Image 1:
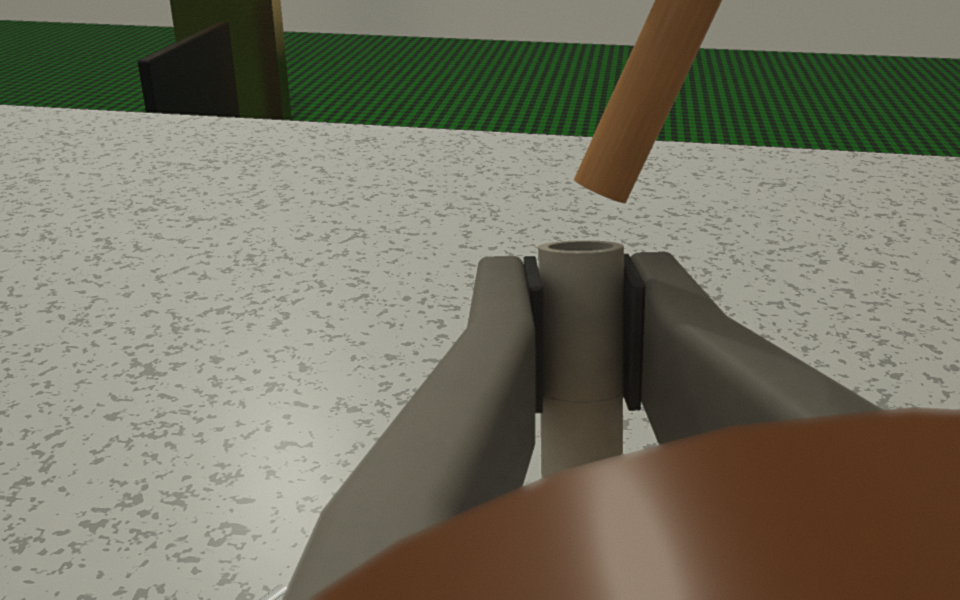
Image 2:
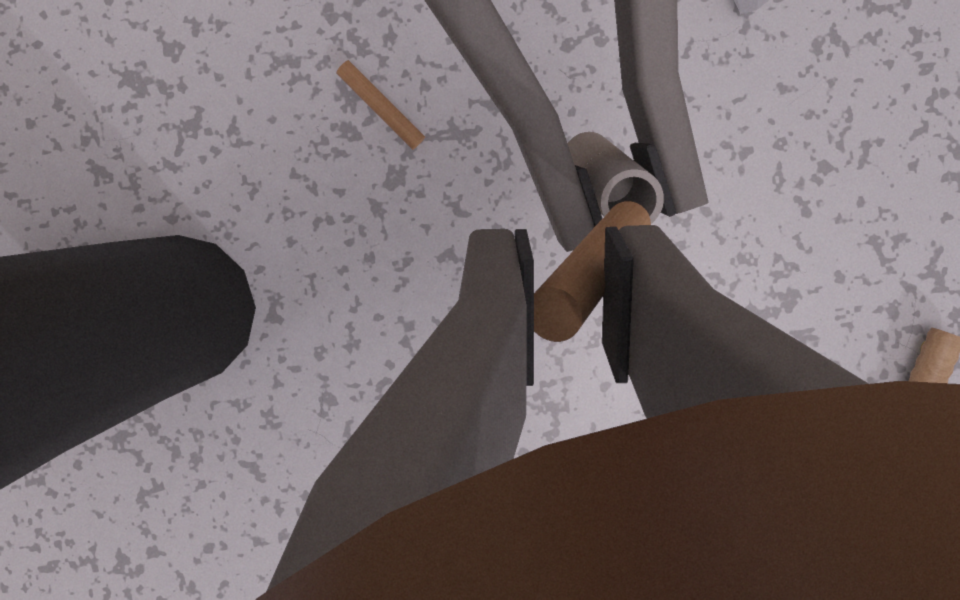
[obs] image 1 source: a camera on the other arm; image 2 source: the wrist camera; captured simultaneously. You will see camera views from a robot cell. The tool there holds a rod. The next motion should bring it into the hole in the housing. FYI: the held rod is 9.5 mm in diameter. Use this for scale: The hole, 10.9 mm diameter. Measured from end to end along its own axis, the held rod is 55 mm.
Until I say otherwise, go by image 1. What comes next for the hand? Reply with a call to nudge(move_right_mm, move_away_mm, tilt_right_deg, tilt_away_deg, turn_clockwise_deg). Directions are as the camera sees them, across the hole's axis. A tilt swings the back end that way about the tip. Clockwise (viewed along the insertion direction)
nudge(-3.1, -2.2, -25, 3, 0)
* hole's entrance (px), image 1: [580, 246]
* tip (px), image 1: [599, 191]
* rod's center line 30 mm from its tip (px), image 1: [680, 16]
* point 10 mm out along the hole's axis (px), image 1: [580, 185]
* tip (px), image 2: [628, 222]
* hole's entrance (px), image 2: [632, 200]
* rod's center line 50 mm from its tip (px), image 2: [562, 303]
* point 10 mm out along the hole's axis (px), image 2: [642, 211]
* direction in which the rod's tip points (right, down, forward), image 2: [0.36, -0.34, 0.87]
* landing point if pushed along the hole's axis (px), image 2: [620, 213]
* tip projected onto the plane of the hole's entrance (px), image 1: [599, 244]
